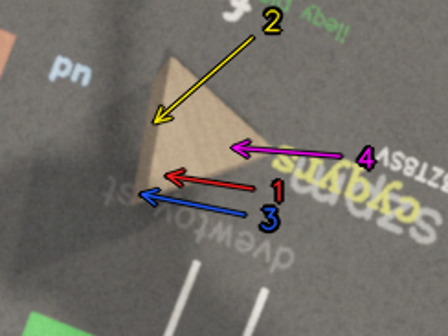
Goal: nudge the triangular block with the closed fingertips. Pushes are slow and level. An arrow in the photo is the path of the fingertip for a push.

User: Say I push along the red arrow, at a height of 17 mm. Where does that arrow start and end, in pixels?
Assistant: From (252, 188) to (167, 175)

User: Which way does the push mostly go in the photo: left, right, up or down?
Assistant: left

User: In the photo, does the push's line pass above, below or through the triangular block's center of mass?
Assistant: Below it

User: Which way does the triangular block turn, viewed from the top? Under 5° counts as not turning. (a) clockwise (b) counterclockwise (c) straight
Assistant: a
